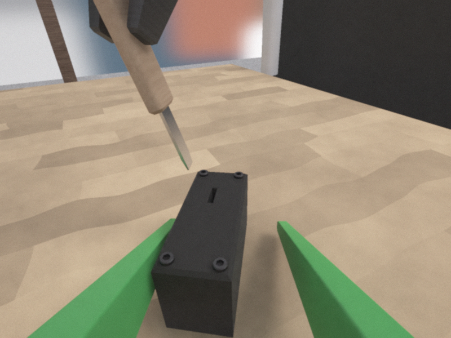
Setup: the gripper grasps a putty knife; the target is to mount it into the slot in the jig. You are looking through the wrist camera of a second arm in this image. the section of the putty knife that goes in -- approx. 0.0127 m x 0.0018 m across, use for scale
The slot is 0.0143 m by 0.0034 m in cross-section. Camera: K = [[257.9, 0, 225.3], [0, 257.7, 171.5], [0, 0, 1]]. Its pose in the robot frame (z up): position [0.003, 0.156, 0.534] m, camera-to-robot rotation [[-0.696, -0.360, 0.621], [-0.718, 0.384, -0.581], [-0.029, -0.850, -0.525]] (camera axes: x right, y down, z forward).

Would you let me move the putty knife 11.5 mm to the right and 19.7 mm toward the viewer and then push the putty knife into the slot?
Not yet. Tilt the putty knife's back end 17° to the right and 5° toward the viewer, pivoting on its lower end. Roll it 4° clockwise, as seen from its back end. Then make that move, and push it straight in.

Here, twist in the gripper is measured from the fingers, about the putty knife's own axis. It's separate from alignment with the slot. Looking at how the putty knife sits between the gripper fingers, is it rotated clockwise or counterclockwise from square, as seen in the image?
Counterclockwise

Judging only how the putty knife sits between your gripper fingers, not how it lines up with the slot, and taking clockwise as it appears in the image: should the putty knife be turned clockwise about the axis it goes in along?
Yes

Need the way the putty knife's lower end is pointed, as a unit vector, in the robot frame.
[-0.24, -0.18, -0.95]

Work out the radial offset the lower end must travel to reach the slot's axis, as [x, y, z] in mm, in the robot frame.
[-22.7, 2.4, 0.0]

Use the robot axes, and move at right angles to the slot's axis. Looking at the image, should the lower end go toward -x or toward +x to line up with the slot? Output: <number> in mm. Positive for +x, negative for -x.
-22.7

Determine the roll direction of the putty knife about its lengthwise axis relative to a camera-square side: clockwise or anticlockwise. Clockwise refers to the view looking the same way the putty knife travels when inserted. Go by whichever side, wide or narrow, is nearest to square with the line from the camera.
clockwise

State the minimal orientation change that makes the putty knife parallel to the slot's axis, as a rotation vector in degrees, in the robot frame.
[11, -14, 0]

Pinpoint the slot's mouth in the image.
[212, 194]

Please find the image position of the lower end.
[190, 166]

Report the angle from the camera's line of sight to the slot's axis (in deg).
53

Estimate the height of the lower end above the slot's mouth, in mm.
9.1

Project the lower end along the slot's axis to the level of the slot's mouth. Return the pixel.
[191, 178]

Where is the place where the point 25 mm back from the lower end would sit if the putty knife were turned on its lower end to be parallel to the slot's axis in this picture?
[185, 128]

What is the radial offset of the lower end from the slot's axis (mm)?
22.8
